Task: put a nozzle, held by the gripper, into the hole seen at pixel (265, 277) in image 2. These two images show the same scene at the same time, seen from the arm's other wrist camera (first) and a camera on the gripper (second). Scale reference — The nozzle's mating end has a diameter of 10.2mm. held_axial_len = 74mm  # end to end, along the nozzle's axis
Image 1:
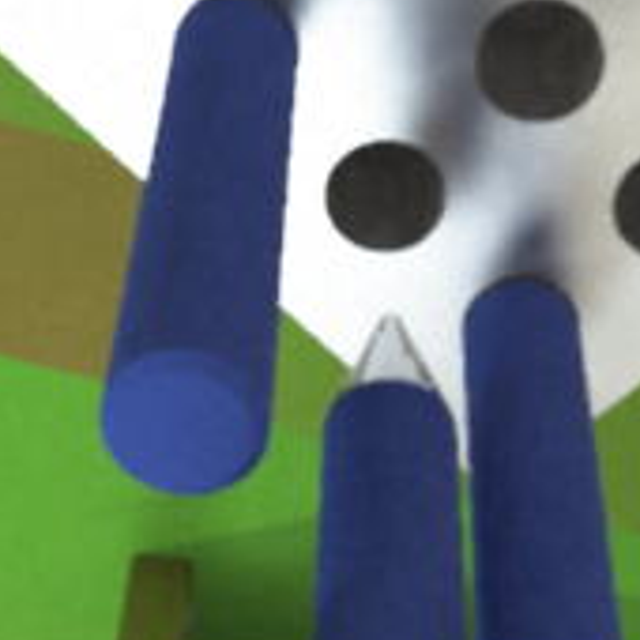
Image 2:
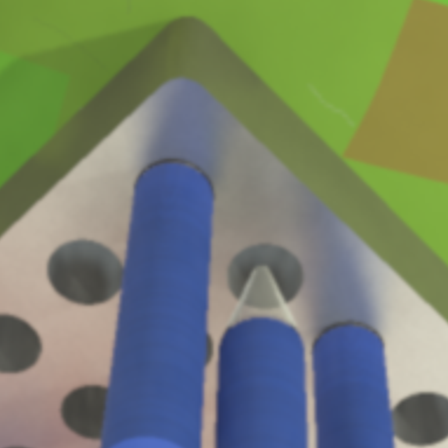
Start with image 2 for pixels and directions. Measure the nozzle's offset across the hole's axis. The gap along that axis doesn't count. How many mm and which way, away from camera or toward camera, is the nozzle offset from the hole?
6.9 mm toward the camera.
